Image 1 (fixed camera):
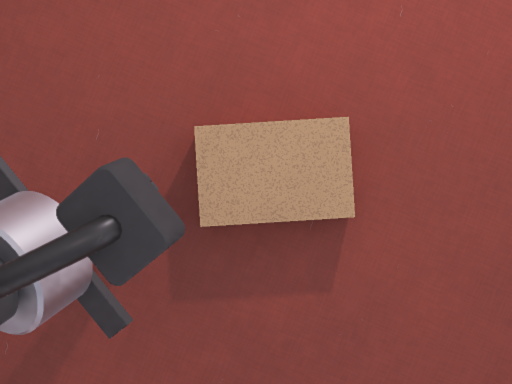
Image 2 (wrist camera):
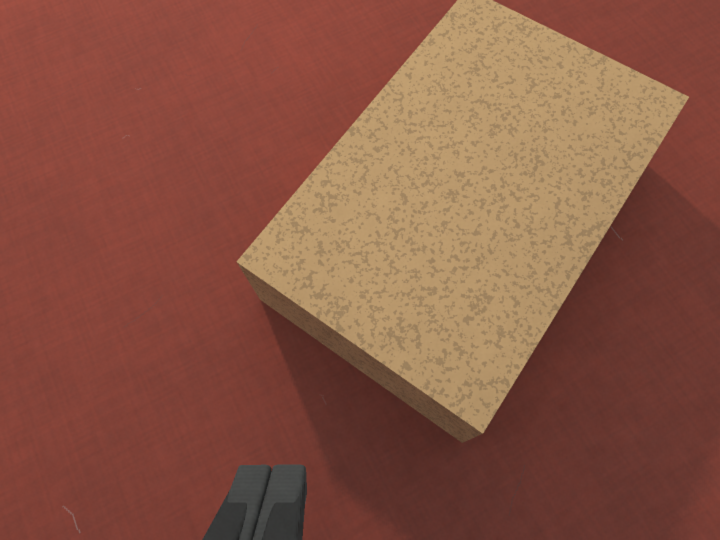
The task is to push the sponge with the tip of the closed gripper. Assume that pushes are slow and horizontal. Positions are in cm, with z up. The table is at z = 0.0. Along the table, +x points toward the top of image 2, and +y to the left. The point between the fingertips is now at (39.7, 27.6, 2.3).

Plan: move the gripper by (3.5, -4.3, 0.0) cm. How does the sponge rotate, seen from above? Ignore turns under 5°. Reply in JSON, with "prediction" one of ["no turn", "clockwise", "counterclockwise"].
{"prediction": "counterclockwise"}
